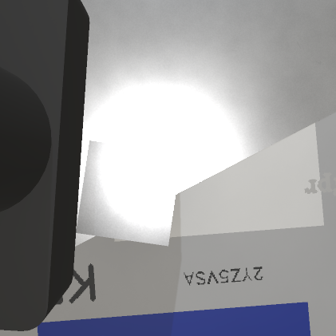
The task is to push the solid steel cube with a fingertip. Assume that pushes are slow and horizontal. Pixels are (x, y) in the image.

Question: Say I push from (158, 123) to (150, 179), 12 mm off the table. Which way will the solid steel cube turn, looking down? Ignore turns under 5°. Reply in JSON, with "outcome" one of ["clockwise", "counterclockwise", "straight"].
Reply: {"outcome": "clockwise"}
